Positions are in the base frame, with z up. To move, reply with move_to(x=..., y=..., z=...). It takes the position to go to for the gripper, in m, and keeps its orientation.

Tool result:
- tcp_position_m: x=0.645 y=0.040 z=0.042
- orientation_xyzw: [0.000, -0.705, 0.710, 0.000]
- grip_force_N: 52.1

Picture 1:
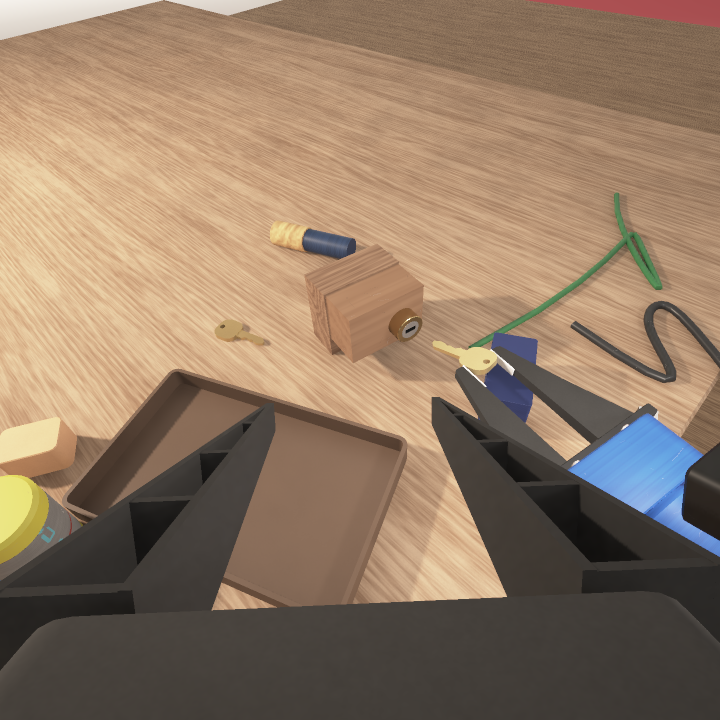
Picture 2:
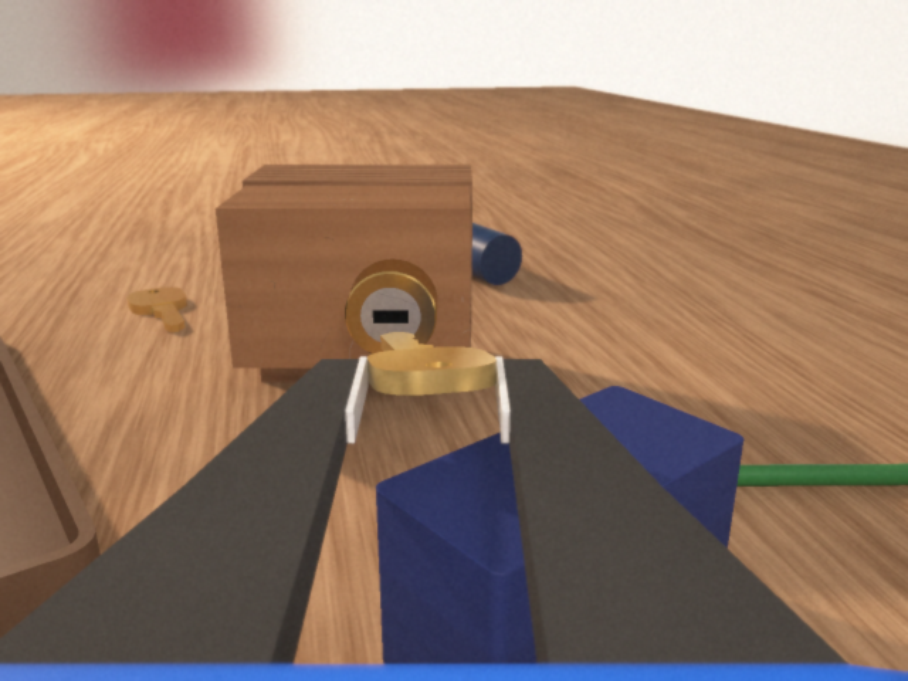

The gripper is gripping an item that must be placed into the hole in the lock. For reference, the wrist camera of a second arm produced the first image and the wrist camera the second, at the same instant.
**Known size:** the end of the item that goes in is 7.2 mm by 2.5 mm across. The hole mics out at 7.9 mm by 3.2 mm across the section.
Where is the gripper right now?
x=0.645 y=0.040 z=0.042
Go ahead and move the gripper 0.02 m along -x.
move_to(x=0.625, y=0.040, z=0.042)
